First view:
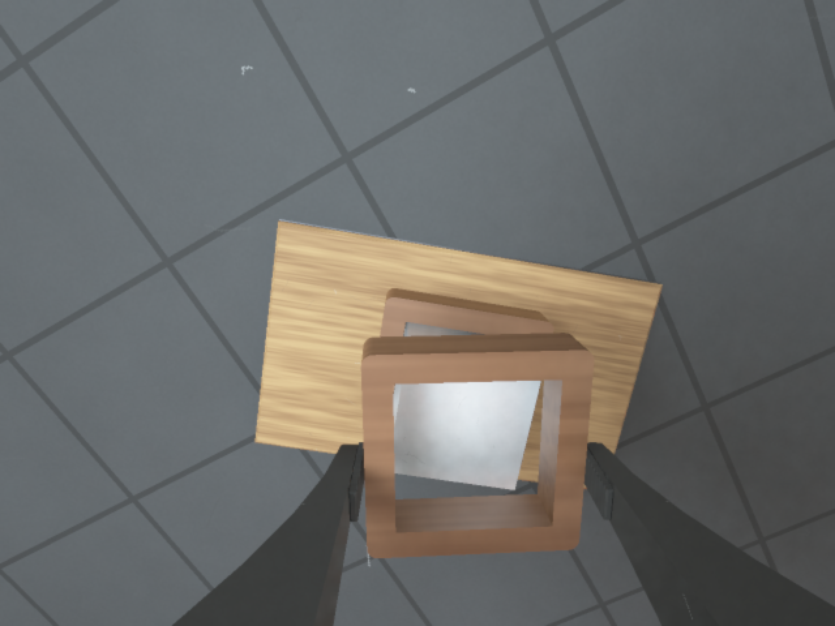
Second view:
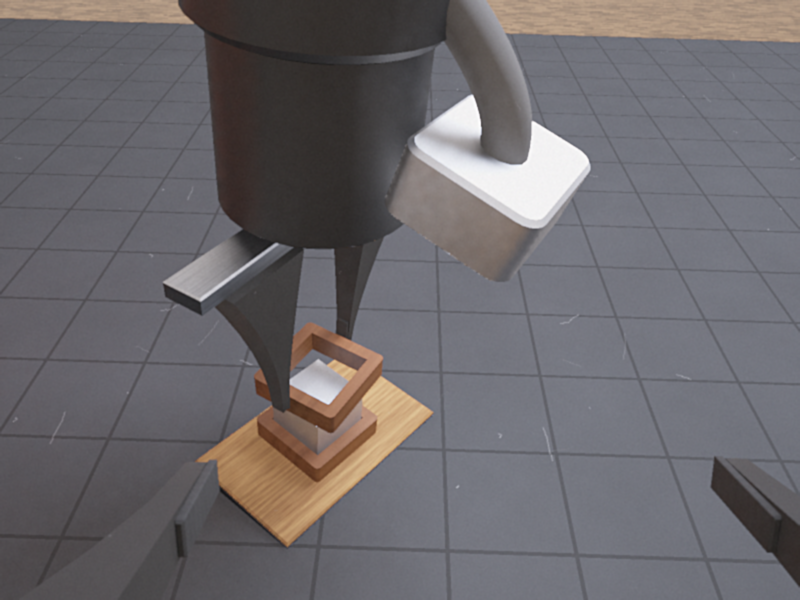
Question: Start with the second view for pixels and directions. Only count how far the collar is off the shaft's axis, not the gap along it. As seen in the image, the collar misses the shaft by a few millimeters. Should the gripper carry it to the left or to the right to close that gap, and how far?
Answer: To the left, 0.8 mm

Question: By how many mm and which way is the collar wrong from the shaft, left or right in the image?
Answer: 0.8 mm right

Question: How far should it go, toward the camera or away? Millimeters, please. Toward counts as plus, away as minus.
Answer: -0.7 mm

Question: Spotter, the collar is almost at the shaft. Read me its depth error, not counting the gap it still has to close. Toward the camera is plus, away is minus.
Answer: +0.7 mm

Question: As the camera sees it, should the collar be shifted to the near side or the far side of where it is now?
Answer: the far side

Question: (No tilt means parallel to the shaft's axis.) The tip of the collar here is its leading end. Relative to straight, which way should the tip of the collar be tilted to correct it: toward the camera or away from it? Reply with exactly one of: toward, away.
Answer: toward

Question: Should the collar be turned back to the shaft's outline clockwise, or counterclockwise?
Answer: clockwise

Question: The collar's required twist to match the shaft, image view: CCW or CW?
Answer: CW

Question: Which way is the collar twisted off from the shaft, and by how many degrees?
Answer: Counterclockwise, 9.9°
